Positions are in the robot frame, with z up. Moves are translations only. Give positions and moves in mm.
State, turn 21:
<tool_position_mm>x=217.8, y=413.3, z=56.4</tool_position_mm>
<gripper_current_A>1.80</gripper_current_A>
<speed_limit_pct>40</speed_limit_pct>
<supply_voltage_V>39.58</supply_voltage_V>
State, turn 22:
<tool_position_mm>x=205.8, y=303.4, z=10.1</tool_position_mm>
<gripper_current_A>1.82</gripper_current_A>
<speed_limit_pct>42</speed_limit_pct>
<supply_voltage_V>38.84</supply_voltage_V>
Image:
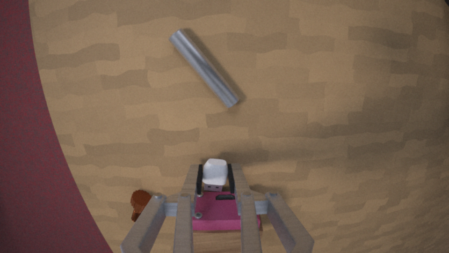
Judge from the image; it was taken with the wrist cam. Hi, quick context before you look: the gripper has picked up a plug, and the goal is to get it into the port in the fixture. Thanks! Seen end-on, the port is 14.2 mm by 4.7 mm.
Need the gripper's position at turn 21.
x=217.8, y=413.3, z=56.4
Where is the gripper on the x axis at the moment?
205.8
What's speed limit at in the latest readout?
42%
